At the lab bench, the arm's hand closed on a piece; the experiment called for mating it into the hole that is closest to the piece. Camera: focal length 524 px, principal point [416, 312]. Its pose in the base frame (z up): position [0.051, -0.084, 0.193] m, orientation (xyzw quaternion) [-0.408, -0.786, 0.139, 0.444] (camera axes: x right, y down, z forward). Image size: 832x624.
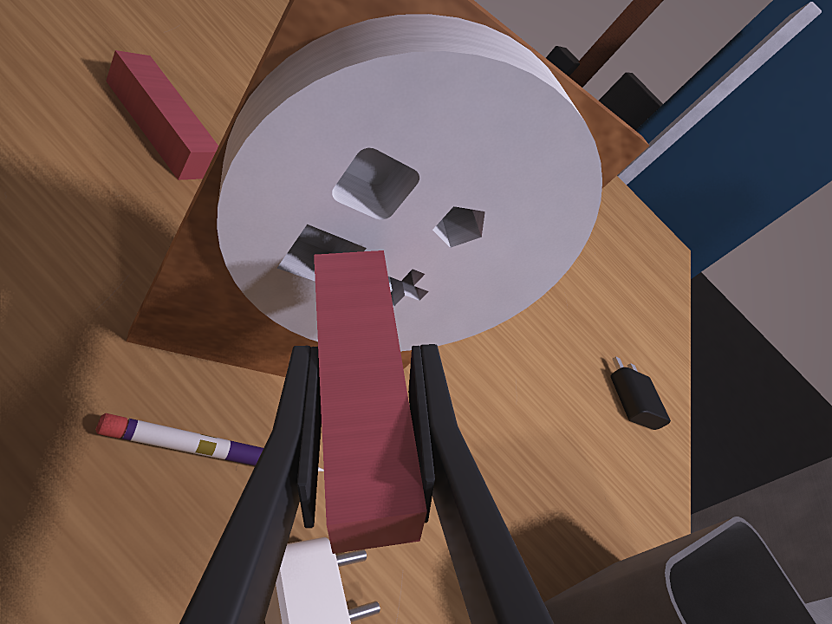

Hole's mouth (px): [321, 258]
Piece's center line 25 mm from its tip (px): [357, 342]
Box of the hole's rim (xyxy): [276, 224, 366, 287]
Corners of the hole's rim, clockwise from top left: [307, 224], [366, 248], [334, 287], [276, 268]
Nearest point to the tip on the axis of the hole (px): [322, 277]
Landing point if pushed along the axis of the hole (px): [348, 256]
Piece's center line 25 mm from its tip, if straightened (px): [357, 342]
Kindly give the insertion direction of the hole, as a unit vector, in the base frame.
[-0.86, -0.51, 0.00]
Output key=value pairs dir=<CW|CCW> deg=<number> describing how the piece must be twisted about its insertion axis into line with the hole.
dir=CW deg=33
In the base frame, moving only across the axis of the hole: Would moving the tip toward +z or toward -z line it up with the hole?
-z
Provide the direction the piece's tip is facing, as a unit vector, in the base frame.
[-0.86, -0.51, 0.00]
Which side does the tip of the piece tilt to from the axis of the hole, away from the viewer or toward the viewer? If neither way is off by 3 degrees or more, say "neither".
neither
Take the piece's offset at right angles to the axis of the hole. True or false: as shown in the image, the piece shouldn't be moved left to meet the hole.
False
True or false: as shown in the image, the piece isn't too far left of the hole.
True
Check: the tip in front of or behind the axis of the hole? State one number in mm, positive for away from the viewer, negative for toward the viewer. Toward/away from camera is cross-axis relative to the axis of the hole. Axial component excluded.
0
